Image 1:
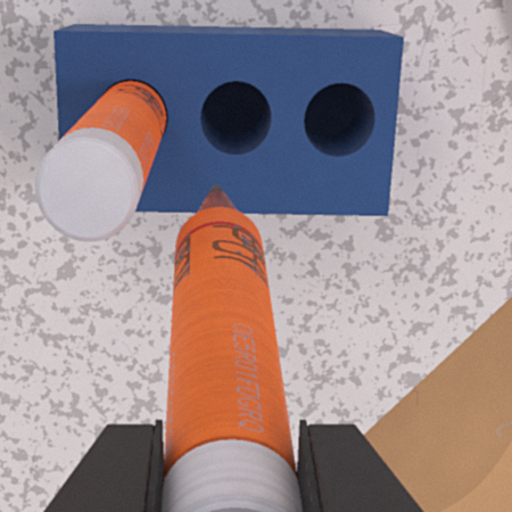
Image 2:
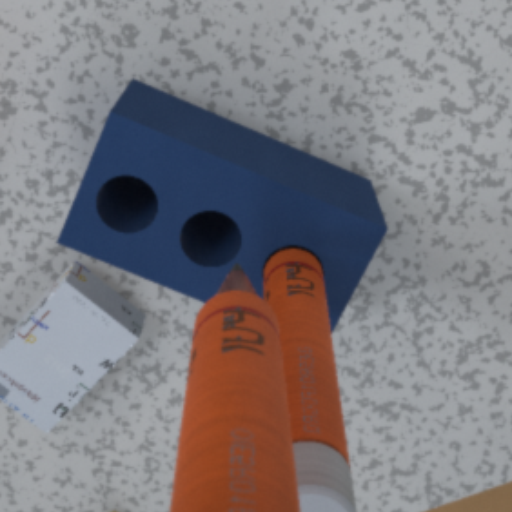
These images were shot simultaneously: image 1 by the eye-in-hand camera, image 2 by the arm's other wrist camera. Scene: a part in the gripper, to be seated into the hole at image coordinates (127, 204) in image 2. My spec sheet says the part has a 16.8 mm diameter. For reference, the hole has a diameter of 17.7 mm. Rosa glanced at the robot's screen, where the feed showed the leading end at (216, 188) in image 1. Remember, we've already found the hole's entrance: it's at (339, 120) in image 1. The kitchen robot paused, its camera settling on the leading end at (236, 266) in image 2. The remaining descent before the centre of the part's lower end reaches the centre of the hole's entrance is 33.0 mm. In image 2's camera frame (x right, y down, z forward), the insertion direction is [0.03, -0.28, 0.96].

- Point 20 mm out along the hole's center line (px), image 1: (349, 131)
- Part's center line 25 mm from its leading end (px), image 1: (218, 227)
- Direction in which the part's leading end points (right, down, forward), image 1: [-0.02, -0.53, 0.85]
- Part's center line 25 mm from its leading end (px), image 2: (236, 307)
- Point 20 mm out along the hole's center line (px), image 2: (114, 234)
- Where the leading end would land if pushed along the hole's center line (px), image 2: (241, 213)
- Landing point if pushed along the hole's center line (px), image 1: (216, 163)

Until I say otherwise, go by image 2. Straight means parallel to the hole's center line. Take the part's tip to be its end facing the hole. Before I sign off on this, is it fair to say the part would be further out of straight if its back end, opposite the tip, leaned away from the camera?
No

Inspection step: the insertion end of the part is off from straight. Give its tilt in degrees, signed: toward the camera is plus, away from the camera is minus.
-7°

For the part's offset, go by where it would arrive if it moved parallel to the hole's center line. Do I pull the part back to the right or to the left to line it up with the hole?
left

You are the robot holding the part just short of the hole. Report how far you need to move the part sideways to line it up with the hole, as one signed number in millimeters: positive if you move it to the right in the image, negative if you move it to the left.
-32 mm
